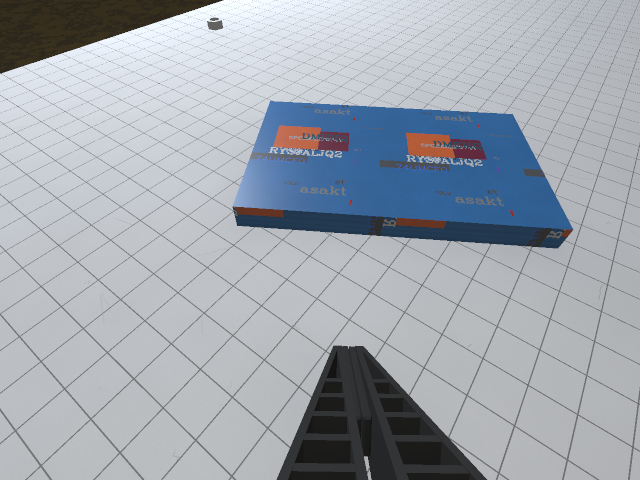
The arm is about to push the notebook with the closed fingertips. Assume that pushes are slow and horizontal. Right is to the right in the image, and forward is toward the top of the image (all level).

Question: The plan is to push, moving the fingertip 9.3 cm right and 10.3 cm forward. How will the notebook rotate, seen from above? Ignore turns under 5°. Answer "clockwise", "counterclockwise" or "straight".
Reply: counterclockwise

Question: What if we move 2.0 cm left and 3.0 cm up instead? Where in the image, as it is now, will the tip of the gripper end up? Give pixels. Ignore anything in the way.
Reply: [280, 313]
